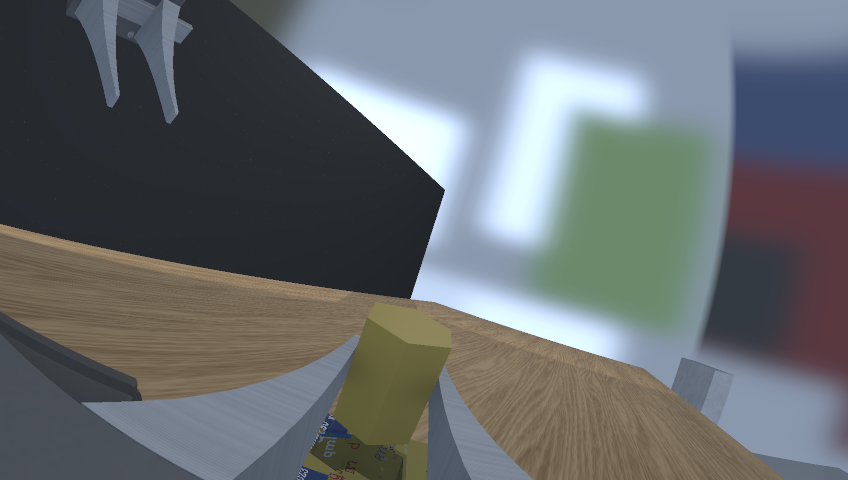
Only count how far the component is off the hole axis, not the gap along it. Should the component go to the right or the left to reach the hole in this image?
The left

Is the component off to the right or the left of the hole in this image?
The right

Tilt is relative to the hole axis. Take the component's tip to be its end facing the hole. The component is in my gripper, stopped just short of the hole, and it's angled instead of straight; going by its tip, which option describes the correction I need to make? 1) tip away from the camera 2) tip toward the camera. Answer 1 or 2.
2

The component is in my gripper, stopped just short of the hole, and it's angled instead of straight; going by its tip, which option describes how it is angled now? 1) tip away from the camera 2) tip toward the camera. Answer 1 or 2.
1

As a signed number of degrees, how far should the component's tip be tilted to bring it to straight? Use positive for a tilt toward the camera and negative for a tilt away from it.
+12°

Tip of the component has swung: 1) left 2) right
1

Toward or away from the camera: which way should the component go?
Toward the camera

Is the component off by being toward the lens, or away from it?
Away from the lens, 7.7 mm.
